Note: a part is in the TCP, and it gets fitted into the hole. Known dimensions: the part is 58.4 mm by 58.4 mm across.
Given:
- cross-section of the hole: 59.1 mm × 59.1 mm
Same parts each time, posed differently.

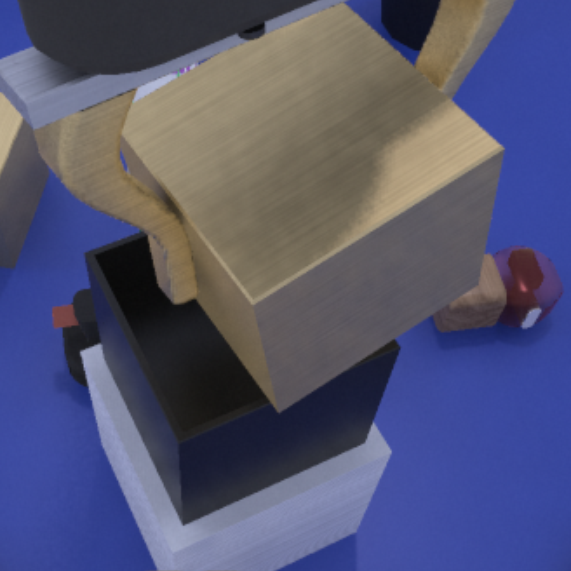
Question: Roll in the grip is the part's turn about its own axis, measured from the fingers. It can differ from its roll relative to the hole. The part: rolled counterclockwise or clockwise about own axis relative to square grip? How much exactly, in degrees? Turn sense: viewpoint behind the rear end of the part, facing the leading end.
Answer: 0.2° clockwise
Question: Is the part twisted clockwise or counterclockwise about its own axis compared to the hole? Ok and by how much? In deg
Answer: 5.7° counterclockwise
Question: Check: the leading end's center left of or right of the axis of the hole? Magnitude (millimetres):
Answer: 18 mm right
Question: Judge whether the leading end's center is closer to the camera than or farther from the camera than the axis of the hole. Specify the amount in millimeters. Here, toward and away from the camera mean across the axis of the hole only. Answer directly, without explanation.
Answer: 4 mm farther
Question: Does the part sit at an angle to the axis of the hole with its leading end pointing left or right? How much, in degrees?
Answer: 9.0° right
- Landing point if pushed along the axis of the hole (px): (305,294)
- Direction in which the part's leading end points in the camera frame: [0.17, 0.48, 0.86]

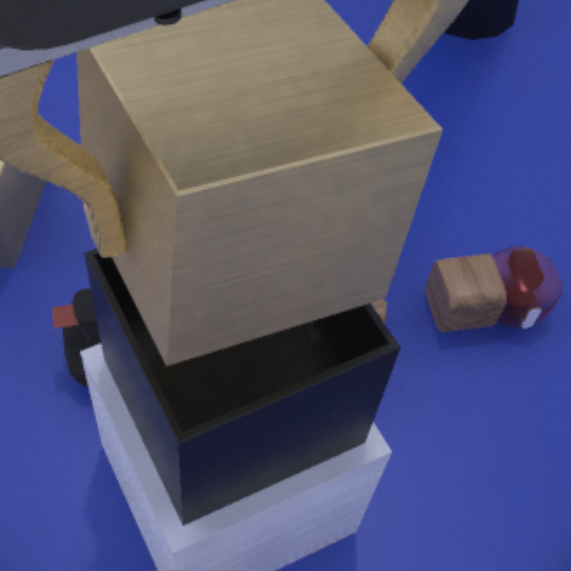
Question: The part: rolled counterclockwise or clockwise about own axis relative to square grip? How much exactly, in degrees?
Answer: 0.6° counterclockwise
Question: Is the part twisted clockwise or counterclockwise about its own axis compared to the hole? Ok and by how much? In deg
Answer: 1.9° clockwise
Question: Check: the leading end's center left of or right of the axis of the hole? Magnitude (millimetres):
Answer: 3 mm left
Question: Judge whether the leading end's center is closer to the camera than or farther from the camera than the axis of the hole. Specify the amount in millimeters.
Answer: 5 mm farther
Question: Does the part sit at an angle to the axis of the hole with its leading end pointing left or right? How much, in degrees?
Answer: 3.3° left
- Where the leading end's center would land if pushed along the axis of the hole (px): (227,282)
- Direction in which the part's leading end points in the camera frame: [-0.06, 0.64, 0.76]

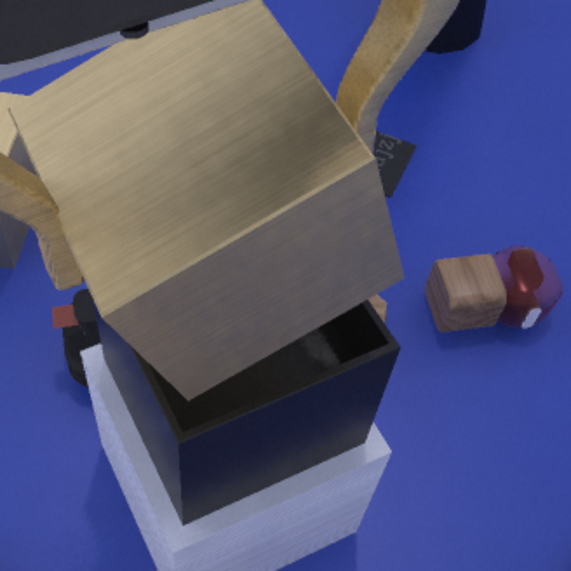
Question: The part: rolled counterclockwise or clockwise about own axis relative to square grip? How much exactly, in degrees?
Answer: 1.4° clockwise
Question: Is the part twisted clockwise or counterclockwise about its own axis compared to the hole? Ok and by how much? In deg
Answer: 1.3° clockwise
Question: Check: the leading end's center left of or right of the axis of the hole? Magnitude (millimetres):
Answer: 1 mm right
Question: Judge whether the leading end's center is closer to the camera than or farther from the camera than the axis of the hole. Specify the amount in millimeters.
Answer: 2 mm farther
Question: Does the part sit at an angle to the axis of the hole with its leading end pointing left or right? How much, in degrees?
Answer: 16.6° right
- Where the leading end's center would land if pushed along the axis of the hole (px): (240,290)
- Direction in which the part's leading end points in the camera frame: [0.30, 0.39, 0.87]

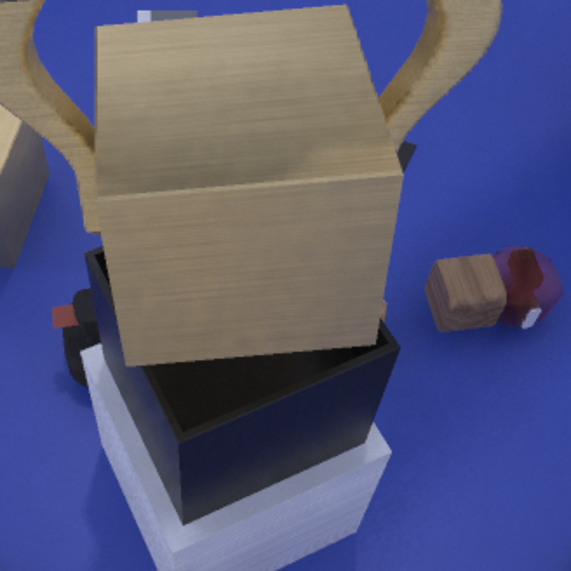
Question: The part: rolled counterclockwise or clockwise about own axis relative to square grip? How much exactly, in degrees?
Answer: 1.7° counterclockwise
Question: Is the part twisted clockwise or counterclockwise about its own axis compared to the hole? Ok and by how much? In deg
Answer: 20.7° clockwise
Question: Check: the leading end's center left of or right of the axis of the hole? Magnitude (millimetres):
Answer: 0 mm
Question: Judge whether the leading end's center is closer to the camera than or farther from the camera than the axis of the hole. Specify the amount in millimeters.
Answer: 0 mm
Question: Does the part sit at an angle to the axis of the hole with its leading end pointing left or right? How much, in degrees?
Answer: 3.2° right
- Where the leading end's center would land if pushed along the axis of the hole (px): (236,297)
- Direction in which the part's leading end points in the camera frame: [0.05, 0.64, 0.77]

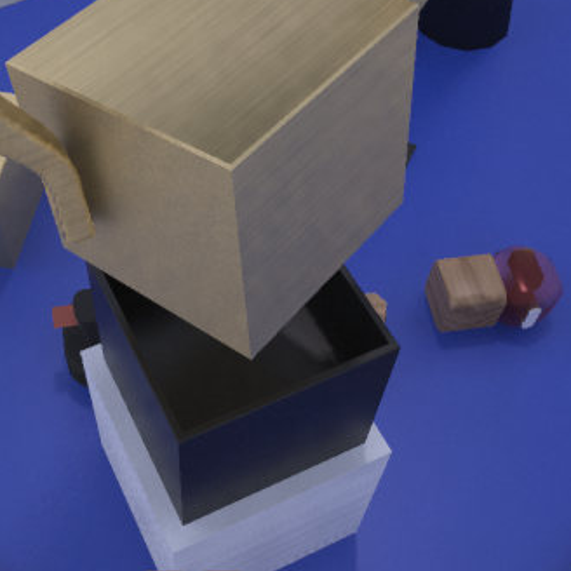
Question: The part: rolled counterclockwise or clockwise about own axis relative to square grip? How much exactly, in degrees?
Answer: 24.9° counterclockwise
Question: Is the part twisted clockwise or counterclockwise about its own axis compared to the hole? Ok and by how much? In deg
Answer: 24.7° counterclockwise
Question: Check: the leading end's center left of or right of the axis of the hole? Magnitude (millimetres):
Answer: 2 mm left
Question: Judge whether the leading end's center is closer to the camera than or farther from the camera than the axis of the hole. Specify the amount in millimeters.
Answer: 2 mm farther
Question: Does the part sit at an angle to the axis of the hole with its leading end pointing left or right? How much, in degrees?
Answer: 6.5° right
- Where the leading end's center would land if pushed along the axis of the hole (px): (229,292)
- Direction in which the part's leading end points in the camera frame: [0.11, 0.65, 0.75]

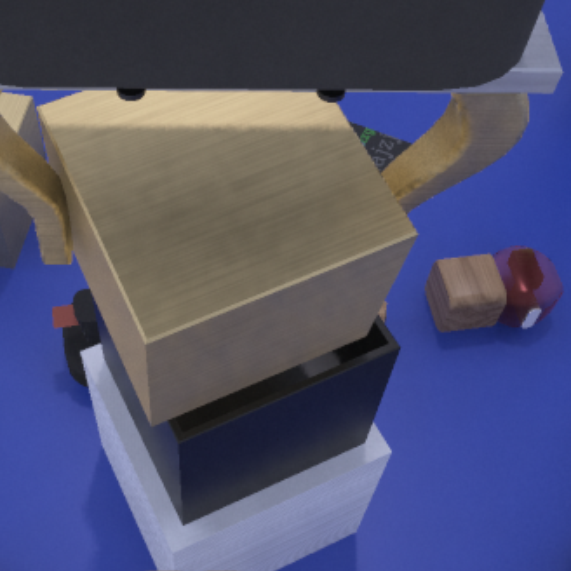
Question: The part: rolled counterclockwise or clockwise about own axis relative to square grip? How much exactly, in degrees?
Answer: 23.8° counterclockwise
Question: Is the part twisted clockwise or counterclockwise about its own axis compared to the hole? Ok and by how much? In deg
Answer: 0.7° clockwise
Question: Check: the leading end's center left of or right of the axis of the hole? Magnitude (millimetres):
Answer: 7 mm left
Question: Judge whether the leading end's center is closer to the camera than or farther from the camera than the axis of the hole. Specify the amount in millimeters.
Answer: 3 mm closer
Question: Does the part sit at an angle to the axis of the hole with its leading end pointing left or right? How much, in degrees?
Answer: 2.1° left
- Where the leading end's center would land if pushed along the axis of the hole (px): (211,305)
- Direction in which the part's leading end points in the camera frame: [-0.02, 0.41, 0.91]

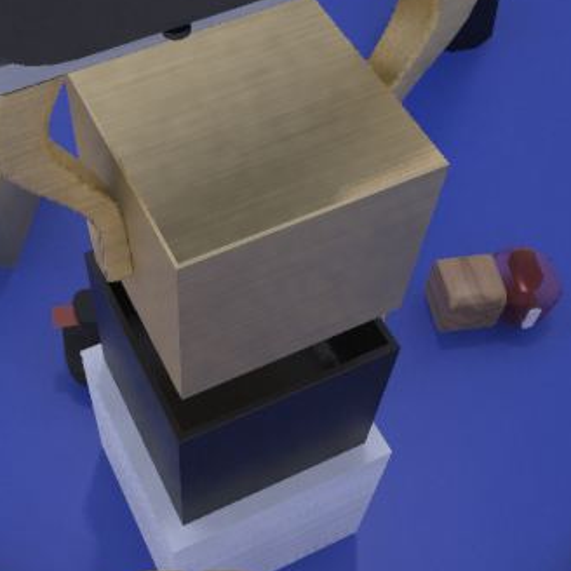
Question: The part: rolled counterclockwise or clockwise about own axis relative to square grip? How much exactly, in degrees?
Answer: 0.0°
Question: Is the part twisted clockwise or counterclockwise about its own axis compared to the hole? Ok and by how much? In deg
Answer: 0.0°
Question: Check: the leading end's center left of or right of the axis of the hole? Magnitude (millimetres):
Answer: 0 mm
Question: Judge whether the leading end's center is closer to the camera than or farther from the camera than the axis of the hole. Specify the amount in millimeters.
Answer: 0 mm
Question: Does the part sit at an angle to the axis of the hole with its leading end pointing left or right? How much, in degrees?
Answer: 0.0°
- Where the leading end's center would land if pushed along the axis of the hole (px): (236,297)
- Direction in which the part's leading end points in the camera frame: [0.01, 0.53, 0.85]

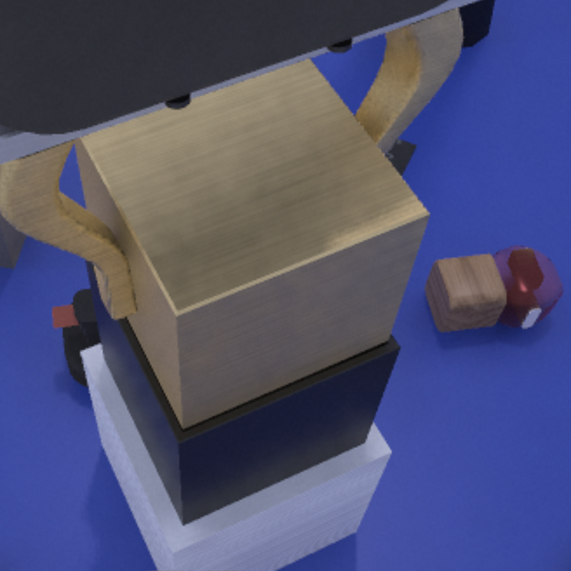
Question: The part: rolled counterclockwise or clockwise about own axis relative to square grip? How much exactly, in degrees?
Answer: 0.0°
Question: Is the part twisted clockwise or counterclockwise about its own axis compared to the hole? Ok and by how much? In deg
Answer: 0.0°
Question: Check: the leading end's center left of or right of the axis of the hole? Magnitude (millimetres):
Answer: 0 mm
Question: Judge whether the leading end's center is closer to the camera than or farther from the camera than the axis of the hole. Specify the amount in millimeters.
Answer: 0 mm
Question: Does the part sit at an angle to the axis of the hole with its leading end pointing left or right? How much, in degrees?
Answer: 0.4° right
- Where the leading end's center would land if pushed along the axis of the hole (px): (236,298)
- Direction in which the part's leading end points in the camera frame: [0.02, 0.53, 0.85]
